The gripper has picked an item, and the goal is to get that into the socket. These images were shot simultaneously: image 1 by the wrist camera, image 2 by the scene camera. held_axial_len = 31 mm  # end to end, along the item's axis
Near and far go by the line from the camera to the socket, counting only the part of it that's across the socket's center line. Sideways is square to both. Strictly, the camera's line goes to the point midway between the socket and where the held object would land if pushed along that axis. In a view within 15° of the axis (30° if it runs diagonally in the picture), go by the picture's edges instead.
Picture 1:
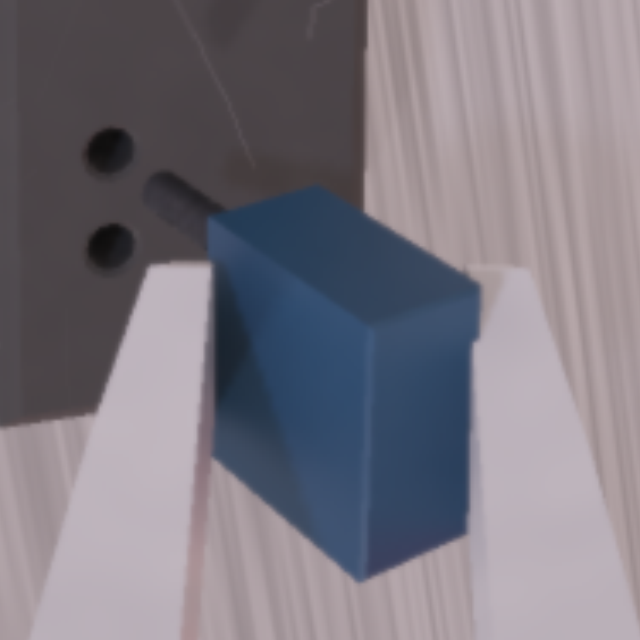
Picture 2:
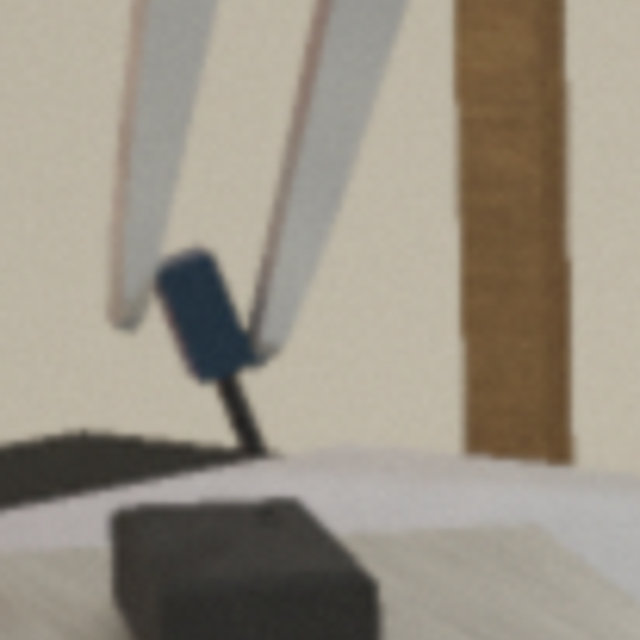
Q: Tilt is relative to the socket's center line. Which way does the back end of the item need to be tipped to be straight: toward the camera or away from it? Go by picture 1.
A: The back end needs to be tipped toward the camera.

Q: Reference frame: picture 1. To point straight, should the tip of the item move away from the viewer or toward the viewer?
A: away

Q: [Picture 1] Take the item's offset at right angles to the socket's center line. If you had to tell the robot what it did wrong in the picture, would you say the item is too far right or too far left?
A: I'd say it's too far right.

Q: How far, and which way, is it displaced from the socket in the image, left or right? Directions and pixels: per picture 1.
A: 1.7 mm right

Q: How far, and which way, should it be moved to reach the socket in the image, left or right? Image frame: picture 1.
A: 1.7 mm left

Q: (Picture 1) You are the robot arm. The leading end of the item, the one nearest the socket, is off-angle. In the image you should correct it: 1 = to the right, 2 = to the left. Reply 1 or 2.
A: 1
